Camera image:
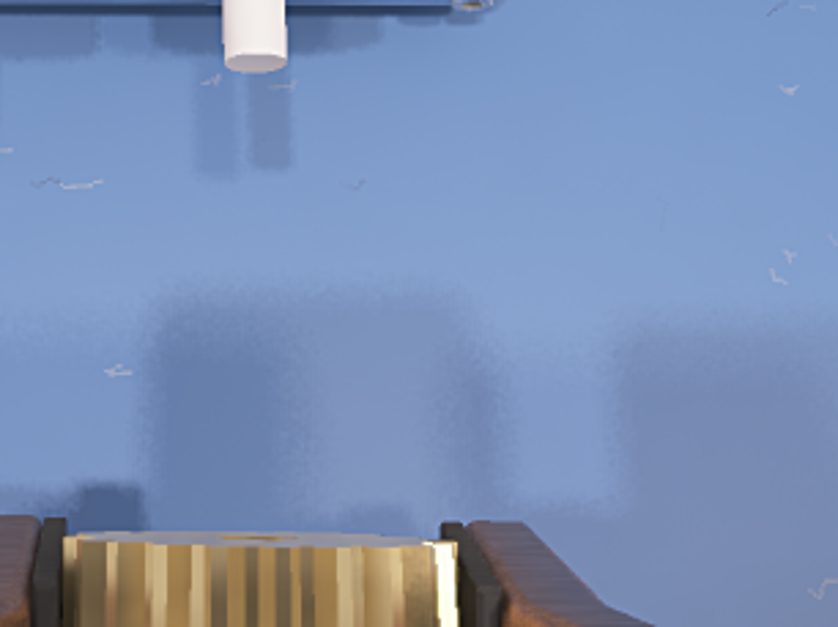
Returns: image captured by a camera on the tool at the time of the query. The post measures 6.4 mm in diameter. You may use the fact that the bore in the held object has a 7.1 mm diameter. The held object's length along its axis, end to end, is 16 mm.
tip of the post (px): (255, 62)
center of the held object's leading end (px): (257, 538)
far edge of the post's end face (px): (255, 72)
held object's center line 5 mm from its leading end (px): (258, 600)
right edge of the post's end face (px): (286, 62)
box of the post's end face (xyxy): [224, 52, 286, 72]
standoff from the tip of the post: 44.8 mm
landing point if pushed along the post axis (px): (244, 56)
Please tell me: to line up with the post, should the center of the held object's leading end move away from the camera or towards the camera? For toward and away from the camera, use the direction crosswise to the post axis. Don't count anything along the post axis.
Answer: away
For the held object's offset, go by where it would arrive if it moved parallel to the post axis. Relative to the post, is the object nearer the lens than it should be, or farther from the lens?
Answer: Nearer
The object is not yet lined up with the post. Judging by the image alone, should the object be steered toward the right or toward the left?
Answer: Toward the right
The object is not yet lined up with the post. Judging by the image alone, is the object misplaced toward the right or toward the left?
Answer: Toward the left
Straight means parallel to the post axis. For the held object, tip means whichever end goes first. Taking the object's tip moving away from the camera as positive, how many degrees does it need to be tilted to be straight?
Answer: 3.1°
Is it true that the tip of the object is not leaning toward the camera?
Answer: No
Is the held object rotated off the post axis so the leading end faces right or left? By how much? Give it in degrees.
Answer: right, 0.9°
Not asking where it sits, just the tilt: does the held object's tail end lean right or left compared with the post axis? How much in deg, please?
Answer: left, 0.9°
